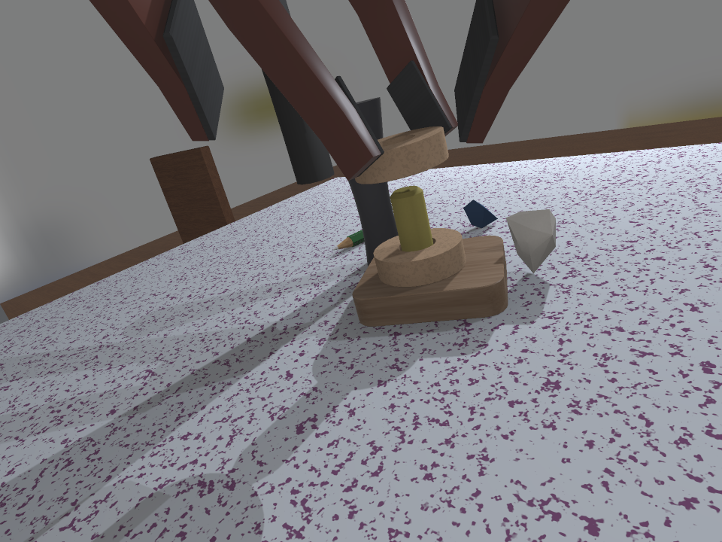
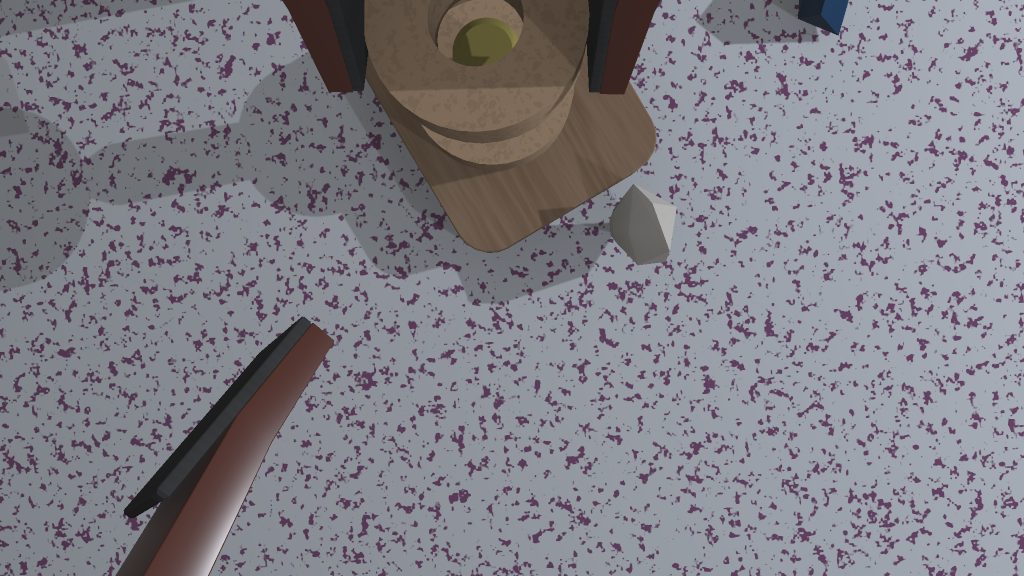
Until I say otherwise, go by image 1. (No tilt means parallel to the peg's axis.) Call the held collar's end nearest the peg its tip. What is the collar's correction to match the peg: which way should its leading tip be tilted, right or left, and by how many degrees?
Left, 2 degrees

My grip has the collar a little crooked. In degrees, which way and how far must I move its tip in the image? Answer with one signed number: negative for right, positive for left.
2°

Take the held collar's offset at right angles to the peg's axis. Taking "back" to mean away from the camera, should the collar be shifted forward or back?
back
